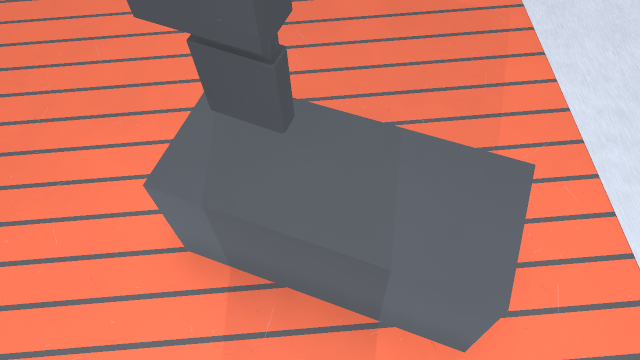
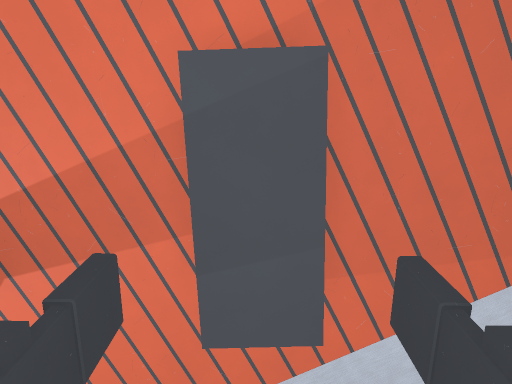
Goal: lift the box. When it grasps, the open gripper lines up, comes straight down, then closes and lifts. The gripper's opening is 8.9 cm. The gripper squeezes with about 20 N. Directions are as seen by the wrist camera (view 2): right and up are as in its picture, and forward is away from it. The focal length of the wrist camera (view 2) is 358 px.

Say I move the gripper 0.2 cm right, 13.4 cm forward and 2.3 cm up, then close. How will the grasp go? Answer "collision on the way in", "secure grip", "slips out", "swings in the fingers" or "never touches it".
secure grip

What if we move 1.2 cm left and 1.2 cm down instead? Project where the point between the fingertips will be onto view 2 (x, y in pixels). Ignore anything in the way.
(219, 325)

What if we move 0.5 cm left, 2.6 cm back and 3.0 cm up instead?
(235, 201)
